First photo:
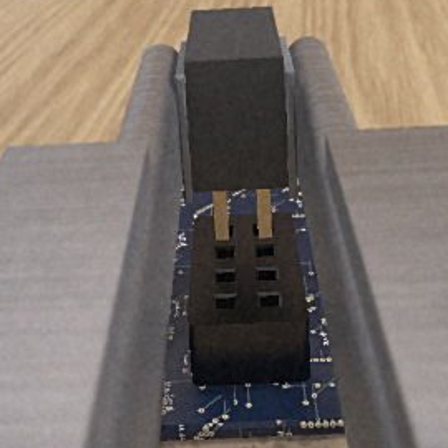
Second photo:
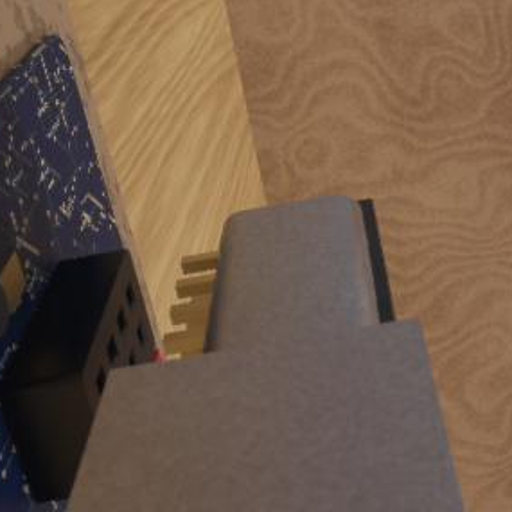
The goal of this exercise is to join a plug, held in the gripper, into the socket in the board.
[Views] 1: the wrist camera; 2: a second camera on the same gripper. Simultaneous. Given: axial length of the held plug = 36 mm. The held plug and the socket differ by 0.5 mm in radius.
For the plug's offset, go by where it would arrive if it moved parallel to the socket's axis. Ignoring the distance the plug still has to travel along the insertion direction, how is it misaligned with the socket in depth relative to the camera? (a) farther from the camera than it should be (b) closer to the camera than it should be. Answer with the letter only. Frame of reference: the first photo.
a
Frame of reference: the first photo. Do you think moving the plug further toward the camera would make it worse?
No
